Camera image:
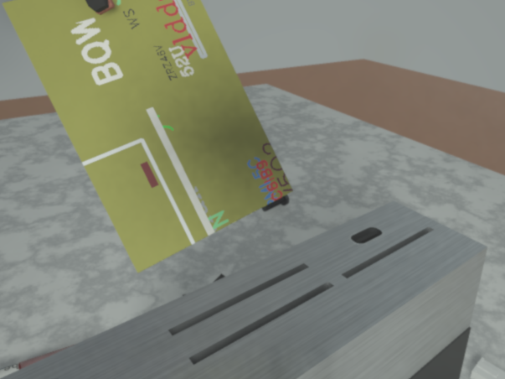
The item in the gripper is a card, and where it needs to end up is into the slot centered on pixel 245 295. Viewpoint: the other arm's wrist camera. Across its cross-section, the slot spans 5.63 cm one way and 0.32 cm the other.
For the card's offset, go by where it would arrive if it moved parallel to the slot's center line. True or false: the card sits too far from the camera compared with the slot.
False

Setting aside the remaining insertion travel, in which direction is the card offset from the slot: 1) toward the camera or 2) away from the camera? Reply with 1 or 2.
1

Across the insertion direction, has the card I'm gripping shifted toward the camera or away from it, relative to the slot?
It has shifted toward the camera.

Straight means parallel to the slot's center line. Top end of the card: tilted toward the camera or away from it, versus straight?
Away

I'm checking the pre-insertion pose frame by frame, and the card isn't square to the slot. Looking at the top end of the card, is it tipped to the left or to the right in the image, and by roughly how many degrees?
To the left, about 24°

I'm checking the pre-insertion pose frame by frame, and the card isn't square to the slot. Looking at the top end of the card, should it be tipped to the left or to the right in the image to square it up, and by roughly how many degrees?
To the right, about 24°

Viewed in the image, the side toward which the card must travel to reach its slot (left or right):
Right
